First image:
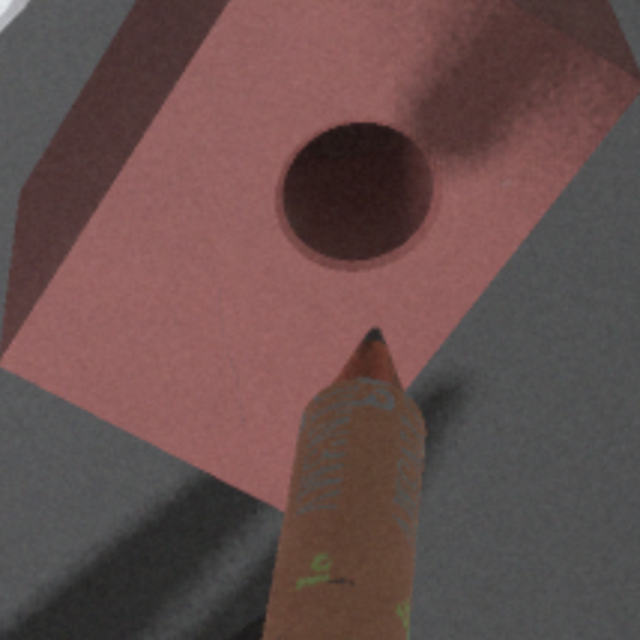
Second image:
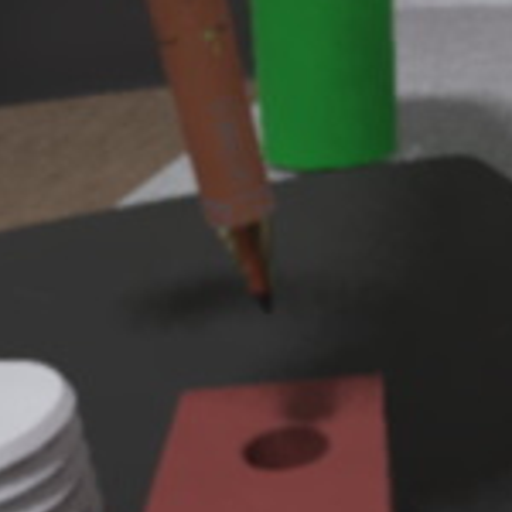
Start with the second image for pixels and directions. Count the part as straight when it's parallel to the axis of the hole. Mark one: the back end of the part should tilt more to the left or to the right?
right
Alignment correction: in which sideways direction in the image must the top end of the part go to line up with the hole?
Right
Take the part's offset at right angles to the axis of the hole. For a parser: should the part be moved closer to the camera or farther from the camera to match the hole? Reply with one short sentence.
It should be moved farther from the camera.
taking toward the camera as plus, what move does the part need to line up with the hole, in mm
-1.2 mm
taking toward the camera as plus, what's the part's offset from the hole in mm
+1.2 mm
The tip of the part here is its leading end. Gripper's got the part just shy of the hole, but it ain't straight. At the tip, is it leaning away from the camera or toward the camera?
Away
